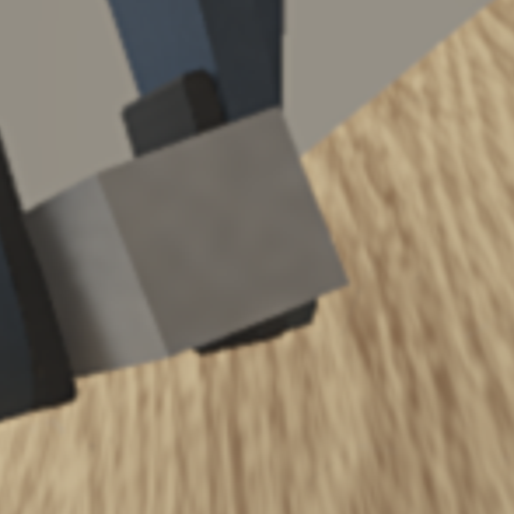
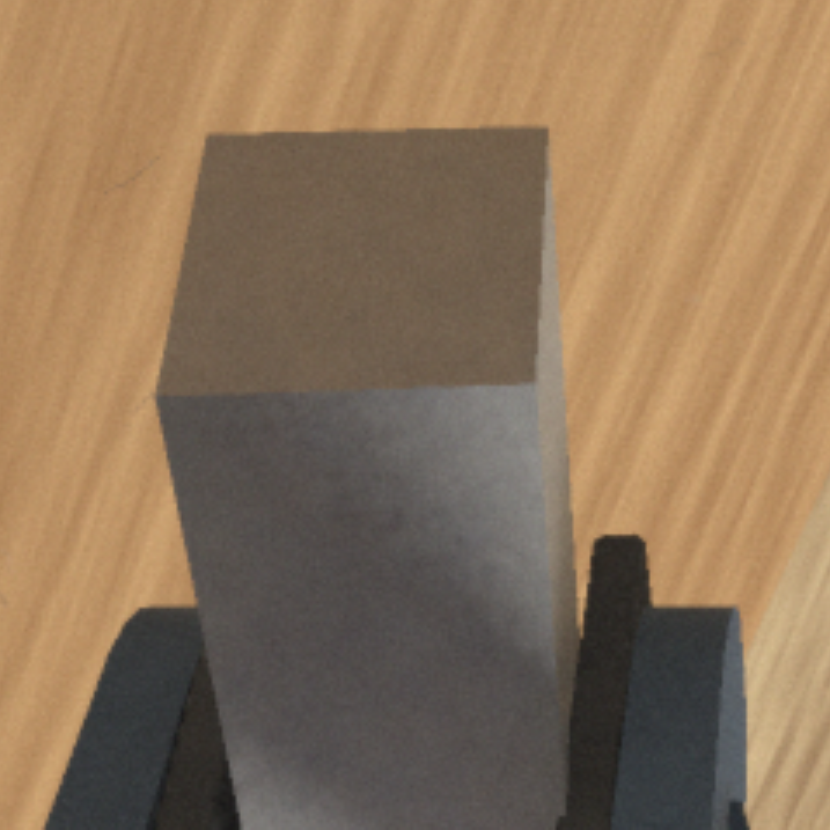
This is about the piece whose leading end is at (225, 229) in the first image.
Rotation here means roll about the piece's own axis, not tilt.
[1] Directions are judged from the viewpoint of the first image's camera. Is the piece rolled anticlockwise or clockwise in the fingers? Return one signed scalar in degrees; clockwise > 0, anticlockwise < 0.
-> -5
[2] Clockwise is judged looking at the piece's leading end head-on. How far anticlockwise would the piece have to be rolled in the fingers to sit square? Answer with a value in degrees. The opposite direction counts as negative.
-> -5
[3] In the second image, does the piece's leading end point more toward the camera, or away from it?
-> toward
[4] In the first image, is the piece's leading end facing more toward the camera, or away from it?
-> toward
